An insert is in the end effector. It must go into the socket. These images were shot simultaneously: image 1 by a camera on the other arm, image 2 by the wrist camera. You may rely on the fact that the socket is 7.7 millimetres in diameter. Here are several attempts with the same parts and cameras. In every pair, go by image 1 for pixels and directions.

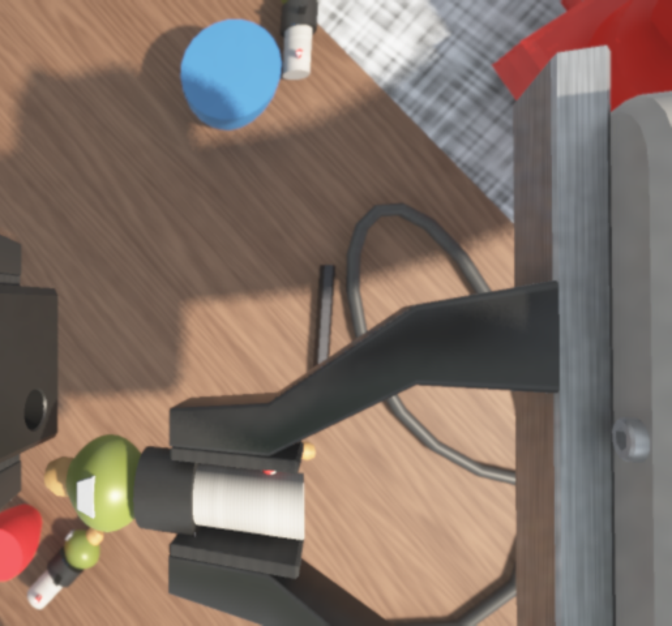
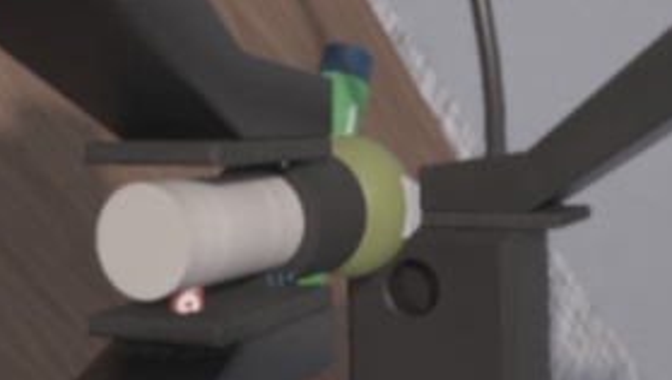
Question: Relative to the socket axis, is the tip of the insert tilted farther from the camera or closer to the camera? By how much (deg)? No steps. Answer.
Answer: Closer, 2°
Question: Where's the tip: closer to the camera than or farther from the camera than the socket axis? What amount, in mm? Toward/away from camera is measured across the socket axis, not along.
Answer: Farther, 4.6 mm
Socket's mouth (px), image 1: (35, 409)

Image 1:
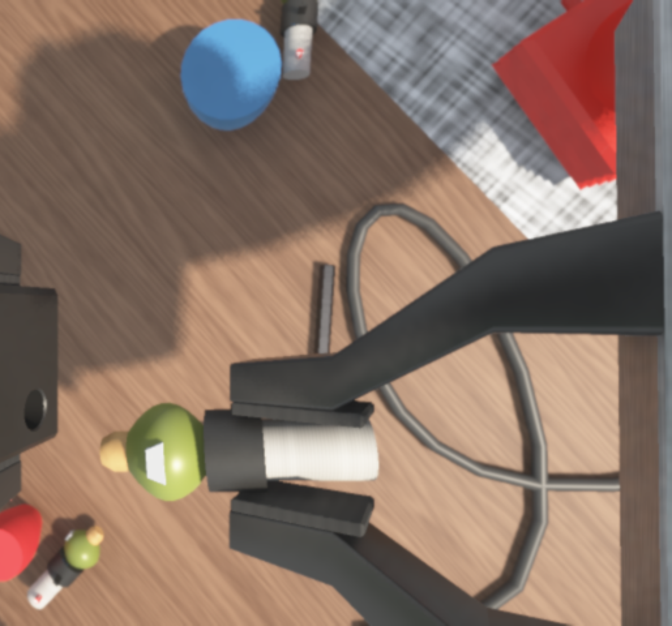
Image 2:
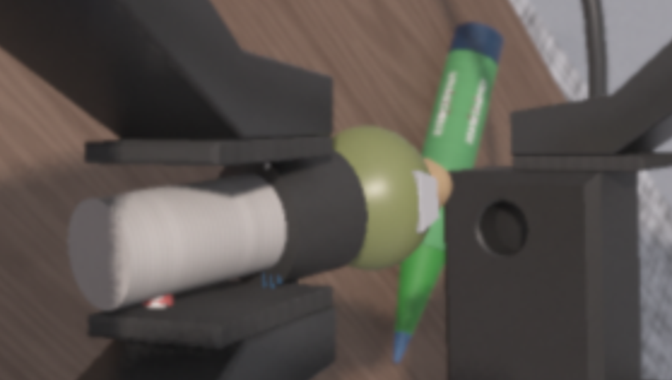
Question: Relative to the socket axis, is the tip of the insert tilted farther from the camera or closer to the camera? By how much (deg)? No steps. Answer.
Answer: Closer, 8°
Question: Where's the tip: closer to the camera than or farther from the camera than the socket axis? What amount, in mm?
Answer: Farther, 3.7 mm
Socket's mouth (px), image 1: (35, 409)
